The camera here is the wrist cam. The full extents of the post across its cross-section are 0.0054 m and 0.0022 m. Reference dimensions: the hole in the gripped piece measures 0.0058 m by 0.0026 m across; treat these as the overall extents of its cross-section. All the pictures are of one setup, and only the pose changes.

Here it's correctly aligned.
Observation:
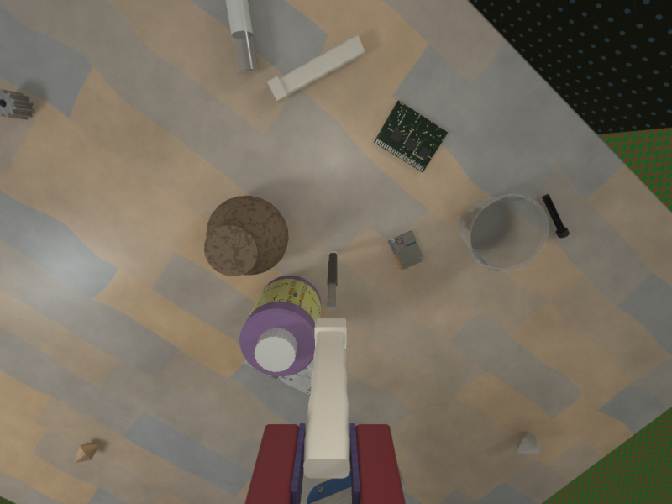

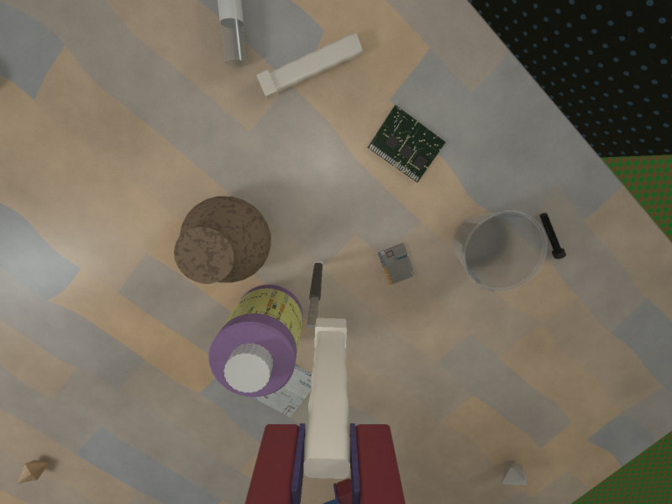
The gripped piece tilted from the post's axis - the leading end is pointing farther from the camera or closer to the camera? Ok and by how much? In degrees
closer, 2 degrees

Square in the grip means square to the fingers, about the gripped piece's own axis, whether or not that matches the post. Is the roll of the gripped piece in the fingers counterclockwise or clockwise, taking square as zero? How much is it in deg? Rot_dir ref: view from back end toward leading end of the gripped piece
clockwise, 2 degrees

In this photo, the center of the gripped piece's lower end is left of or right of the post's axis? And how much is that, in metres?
right, 0.010 m

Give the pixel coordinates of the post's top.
[311, 326]

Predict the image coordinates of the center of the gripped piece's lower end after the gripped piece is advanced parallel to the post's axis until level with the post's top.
[330, 327]

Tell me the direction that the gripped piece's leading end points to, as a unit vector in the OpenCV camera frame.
[0.00, -0.28, 0.96]

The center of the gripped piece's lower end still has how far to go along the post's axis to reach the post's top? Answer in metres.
0.002 m

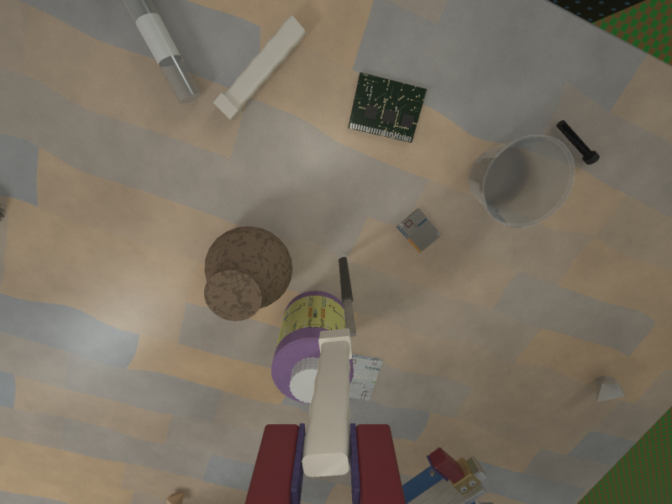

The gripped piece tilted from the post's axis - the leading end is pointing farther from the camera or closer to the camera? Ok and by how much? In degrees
farther, 10 degrees

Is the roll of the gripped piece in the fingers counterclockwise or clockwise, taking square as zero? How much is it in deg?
counterclockwise, 7 degrees

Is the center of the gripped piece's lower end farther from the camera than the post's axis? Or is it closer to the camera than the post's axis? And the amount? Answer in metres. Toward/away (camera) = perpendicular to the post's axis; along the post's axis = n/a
farther, 0.001 m

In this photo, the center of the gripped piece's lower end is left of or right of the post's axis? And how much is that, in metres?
left, 0.008 m

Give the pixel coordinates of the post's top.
[351, 335]

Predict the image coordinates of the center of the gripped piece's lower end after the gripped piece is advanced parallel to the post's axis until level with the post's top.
[336, 338]

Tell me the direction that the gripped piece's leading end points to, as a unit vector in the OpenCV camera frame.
[0.04, -0.18, 0.98]

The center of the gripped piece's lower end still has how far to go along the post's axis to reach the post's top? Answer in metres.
0.001 m

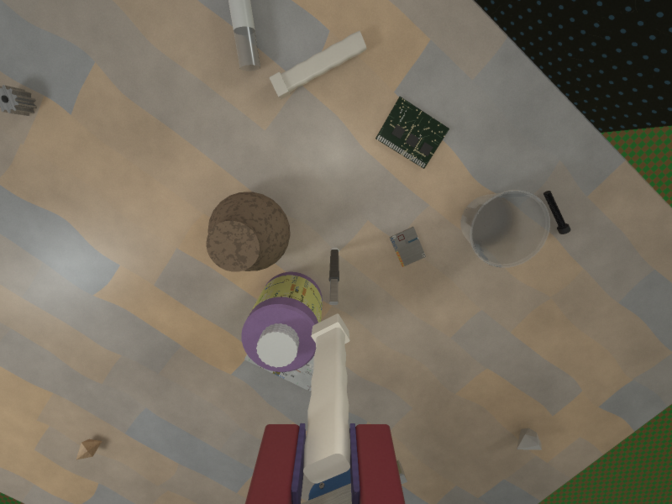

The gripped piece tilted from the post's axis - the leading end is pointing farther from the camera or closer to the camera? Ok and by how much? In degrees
0 degrees

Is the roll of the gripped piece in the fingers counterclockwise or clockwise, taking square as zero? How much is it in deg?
counterclockwise, 29 degrees

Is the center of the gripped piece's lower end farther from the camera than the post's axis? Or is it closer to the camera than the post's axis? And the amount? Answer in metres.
farther, 0.003 m

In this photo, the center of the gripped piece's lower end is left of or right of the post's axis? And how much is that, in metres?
left, 0.001 m

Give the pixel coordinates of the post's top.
[333, 303]

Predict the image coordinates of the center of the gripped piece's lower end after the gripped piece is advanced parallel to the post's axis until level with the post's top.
[331, 307]

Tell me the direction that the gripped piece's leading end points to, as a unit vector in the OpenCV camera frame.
[0.00, -0.29, 0.96]

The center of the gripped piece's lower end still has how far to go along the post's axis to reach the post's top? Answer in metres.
0.024 m

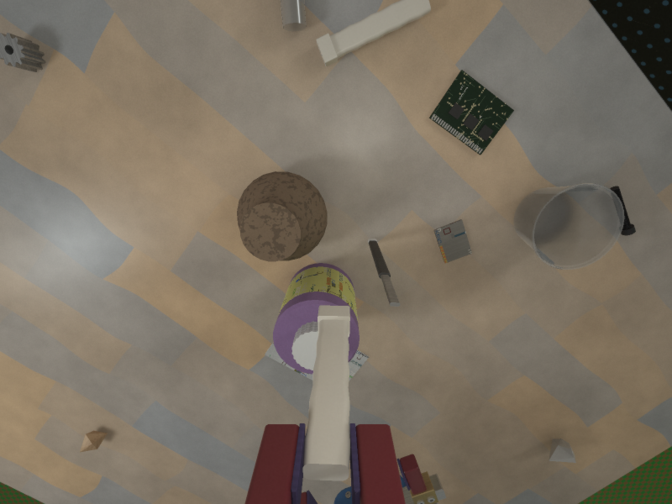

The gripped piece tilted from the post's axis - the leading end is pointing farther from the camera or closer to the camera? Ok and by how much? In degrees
closer, 5 degrees

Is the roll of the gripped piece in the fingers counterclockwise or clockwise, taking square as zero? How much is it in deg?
clockwise, 1 degree

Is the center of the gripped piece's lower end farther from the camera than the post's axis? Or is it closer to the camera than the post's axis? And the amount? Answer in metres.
farther, 0.001 m

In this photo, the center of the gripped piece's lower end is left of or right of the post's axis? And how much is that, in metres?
left, 0.031 m

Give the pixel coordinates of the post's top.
[394, 304]

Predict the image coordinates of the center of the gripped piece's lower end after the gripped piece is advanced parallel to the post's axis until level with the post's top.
[334, 314]

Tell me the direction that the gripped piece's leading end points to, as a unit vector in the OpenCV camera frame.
[0.03, -0.40, 0.92]

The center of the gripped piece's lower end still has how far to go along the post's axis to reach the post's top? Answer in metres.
0.001 m
